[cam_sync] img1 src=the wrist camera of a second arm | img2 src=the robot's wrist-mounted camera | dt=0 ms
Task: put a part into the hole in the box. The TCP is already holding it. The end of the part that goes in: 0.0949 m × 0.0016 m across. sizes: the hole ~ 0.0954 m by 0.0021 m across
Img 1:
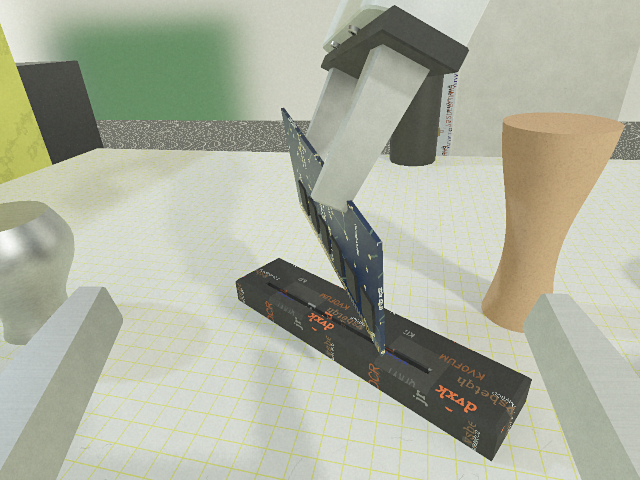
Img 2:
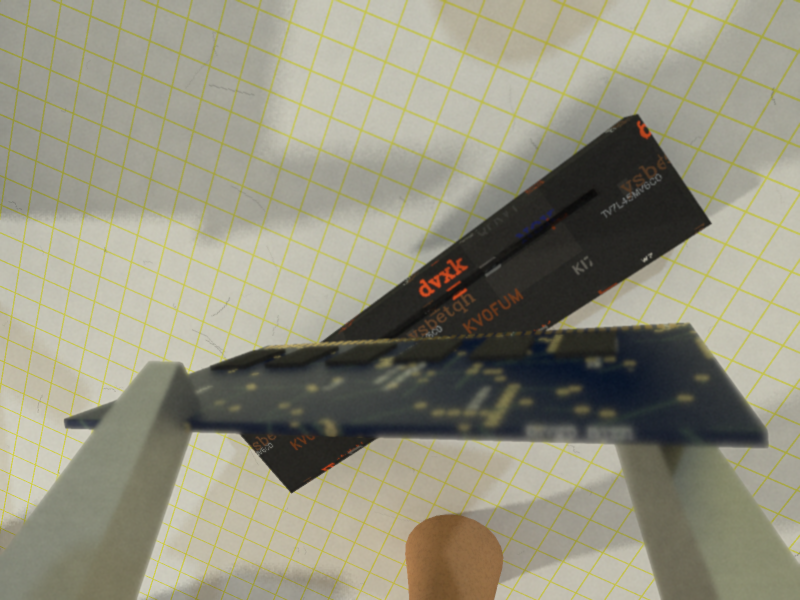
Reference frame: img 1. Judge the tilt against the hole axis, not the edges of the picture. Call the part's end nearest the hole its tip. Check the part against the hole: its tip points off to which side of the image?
Right
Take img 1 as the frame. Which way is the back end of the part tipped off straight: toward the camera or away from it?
The back end is tipped toward the camera.
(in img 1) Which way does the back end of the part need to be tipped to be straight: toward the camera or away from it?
The back end needs to be tipped away from the camera.
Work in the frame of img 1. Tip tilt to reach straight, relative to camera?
15° toward the camera.
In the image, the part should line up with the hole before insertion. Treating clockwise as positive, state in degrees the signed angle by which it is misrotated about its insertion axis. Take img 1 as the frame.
+29°
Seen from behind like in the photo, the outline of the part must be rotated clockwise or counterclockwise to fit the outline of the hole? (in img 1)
counterclockwise
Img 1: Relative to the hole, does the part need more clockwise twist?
No.
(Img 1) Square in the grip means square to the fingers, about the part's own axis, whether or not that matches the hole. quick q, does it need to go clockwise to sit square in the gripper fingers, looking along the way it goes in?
yes
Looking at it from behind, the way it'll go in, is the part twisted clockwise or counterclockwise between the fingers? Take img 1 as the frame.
counterclockwise
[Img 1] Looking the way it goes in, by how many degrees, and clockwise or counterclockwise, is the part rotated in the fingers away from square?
It's rotated 9° counterclockwise away from square.
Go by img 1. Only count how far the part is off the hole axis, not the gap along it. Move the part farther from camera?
No
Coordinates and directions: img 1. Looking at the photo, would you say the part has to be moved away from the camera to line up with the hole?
No
